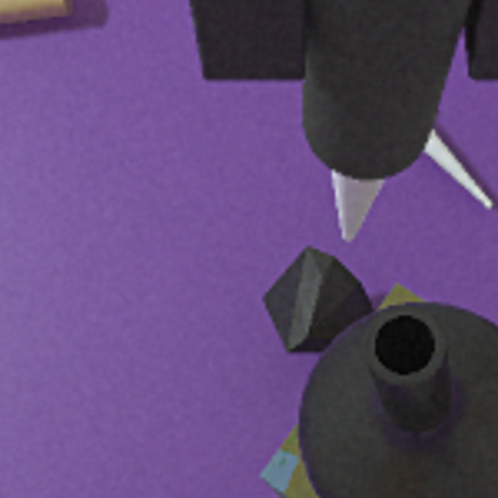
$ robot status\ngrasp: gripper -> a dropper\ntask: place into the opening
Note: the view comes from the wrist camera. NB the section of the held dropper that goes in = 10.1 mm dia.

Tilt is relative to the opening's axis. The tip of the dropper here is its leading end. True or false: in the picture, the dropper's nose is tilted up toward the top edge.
True
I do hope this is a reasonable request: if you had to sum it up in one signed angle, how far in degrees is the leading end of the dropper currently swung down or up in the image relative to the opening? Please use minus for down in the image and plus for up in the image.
+4°
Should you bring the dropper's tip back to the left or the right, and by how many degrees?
The right, 8°
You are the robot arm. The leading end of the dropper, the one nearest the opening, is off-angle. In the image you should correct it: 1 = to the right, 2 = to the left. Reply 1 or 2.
1
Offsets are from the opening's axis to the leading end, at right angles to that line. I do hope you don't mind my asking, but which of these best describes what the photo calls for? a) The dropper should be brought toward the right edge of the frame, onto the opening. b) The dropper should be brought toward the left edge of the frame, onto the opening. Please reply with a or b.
a
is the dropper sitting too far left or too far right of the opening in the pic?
too far left
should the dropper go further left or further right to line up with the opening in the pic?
further right
